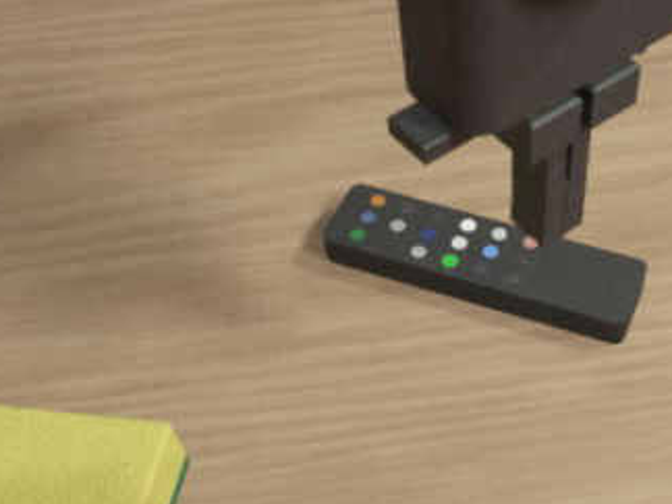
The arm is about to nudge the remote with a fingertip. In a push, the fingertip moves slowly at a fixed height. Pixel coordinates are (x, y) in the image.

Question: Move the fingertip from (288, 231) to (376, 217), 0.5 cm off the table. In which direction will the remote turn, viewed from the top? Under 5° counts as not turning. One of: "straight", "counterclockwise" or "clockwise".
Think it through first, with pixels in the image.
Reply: In the image, it goes mostly right.
The center of mass is at (482, 261). Projected to the push's height, it's at (483, 265).
The push's line passes above the center of mass.
Pushing right, above the center of mass, turns it clockwise.
Answer: clockwise
